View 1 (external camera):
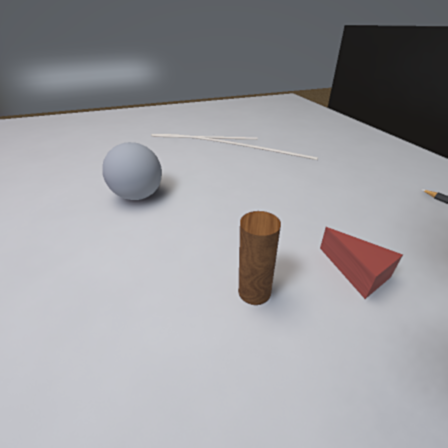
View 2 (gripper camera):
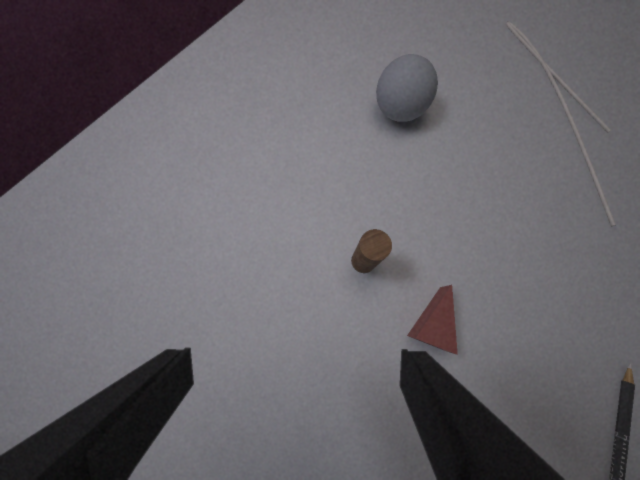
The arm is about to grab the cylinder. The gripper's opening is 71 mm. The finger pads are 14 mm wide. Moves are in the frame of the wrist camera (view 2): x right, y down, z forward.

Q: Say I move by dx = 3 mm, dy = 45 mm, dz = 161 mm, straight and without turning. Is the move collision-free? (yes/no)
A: yes

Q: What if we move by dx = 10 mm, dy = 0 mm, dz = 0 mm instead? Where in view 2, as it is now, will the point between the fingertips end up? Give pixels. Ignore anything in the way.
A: [325, 366]

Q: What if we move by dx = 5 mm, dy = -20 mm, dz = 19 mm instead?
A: [312, 296]

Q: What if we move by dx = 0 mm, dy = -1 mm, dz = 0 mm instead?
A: [295, 362]

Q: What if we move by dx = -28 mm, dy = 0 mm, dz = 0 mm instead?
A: [214, 366]
